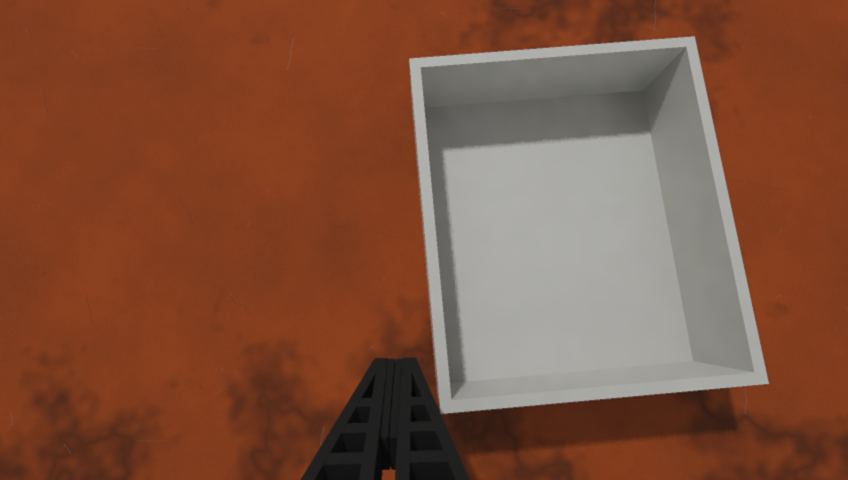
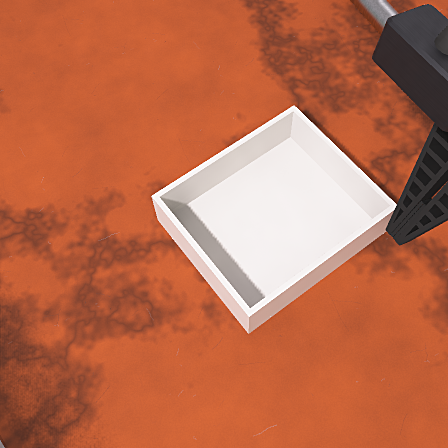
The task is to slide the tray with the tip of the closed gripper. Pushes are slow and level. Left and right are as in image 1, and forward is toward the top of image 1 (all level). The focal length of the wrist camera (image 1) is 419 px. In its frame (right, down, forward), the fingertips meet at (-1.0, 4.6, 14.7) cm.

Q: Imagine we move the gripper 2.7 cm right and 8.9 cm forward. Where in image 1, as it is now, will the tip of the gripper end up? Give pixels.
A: (467, 132)

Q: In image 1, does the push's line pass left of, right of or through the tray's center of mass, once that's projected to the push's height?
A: Left of it

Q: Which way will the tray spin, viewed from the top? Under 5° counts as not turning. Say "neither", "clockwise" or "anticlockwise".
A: clockwise
